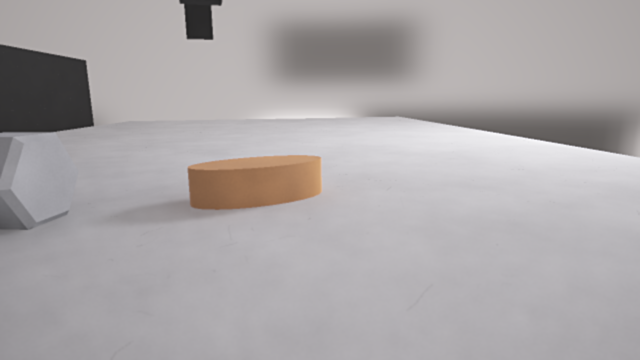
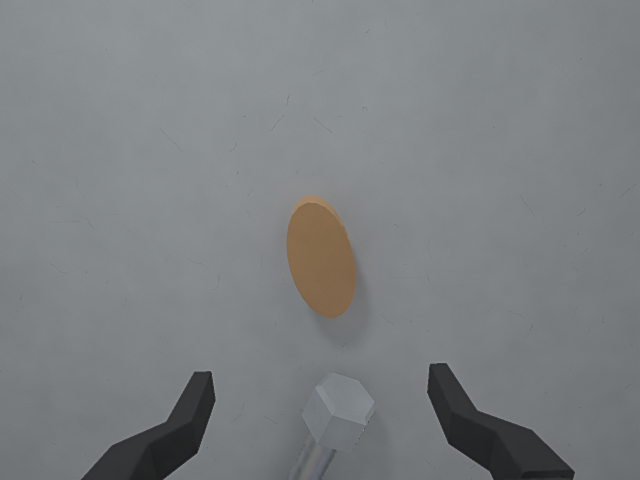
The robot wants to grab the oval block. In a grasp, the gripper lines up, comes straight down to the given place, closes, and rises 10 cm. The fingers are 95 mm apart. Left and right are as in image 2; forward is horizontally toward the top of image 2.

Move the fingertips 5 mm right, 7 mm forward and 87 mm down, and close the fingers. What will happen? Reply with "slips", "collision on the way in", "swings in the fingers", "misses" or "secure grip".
secure grip
